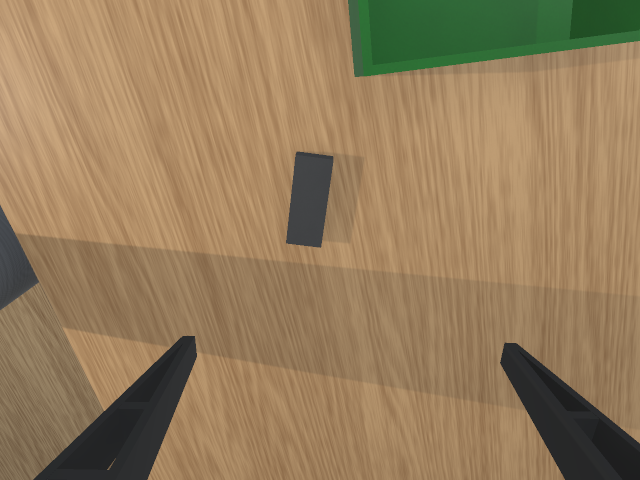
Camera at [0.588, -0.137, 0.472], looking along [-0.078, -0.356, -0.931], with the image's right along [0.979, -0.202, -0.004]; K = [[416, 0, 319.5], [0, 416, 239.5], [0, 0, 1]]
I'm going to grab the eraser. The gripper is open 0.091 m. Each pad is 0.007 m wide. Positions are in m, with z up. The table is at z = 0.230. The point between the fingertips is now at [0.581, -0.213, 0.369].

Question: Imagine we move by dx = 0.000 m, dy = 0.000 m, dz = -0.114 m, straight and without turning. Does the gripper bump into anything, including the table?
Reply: No.
